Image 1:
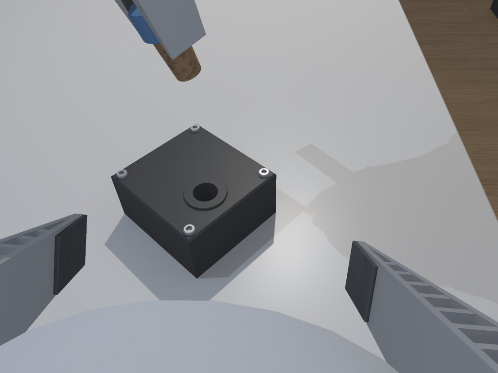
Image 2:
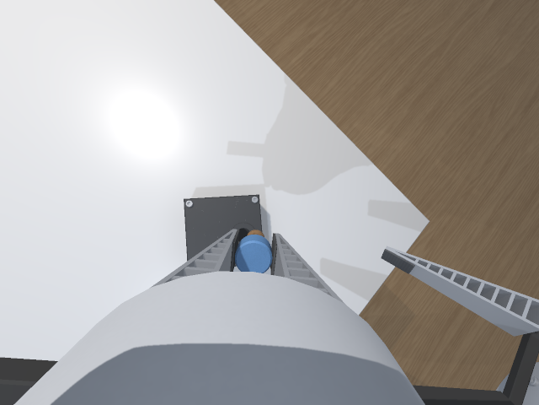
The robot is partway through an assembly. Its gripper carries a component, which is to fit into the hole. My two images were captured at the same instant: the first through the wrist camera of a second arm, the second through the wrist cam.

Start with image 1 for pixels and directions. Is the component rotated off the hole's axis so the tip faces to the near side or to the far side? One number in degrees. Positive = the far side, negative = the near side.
1
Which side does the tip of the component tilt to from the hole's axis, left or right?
Right
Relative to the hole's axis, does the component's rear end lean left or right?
Left
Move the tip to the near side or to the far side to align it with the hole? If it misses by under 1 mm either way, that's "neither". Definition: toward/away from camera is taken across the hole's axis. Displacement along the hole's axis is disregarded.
Far side
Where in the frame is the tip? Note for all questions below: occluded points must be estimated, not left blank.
[188, 72]
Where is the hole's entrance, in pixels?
[205, 191]
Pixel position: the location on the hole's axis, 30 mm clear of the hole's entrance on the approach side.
[199, 155]
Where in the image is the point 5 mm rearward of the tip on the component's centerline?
[184, 63]
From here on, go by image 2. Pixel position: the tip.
[255, 238]
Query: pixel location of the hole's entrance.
[243, 235]
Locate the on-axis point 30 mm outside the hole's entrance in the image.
[245, 236]
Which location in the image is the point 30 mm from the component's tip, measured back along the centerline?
[253, 254]
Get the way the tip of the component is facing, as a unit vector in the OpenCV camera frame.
[-0.03, -0.19, 0.98]
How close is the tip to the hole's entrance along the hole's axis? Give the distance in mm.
84 mm
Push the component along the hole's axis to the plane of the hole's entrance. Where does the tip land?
[245, 235]
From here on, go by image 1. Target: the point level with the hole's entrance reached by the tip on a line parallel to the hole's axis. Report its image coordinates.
[207, 194]
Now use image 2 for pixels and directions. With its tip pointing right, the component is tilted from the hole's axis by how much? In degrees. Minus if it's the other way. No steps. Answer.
8
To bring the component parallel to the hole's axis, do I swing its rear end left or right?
Right
